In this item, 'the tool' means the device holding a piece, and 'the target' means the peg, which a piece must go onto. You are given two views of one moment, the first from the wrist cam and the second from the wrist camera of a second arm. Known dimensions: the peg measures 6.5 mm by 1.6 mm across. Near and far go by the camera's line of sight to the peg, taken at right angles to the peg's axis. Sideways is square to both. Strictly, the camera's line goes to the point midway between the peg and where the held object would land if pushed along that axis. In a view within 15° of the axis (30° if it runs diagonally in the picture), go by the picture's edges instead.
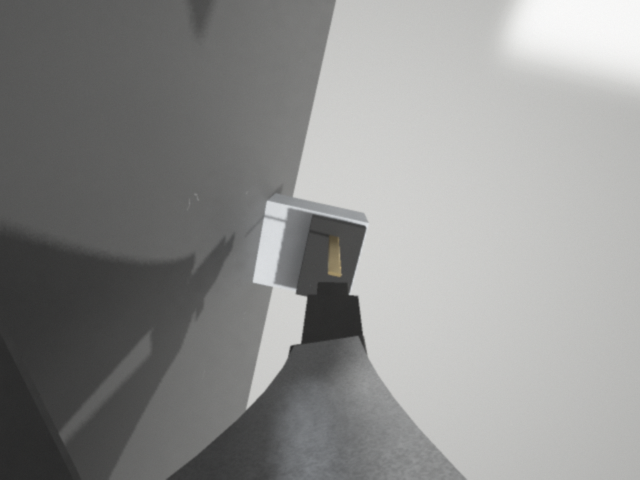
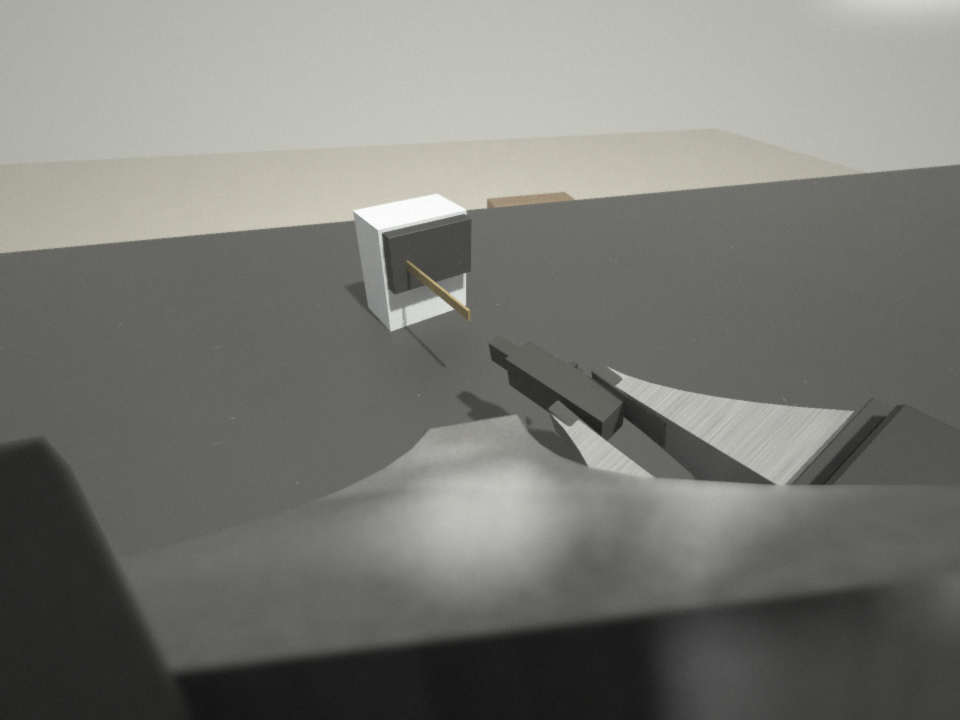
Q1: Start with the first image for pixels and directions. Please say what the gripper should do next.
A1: Swing the piece's rear end 7° nearer to the camera, pivoting on its leading end. Twist it 12° clockwise, as seen from its rear end. Shift the piece 0.8 mm to the right and 4.2 mm further from the camera. Then push it straight on.

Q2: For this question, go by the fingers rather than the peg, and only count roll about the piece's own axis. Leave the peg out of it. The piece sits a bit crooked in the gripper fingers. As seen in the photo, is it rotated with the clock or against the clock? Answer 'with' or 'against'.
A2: with

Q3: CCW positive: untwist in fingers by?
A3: +11°
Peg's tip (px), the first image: [334, 274]
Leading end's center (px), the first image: [332, 289]
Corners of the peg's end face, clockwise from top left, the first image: [328, 271], [341, 273], [340, 277], [327, 274]
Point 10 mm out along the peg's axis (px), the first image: [334, 282]
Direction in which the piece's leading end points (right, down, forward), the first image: [0.04, -0.39, 0.92]
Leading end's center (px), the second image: [494, 347]
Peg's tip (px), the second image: [469, 315]
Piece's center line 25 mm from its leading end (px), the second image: [535, 373]
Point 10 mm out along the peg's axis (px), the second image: [480, 324]
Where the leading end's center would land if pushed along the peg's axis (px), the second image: [462, 320]
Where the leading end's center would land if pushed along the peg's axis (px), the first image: [332, 265]

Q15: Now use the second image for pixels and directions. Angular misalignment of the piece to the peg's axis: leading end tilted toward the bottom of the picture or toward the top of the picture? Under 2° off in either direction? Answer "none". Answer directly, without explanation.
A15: Down
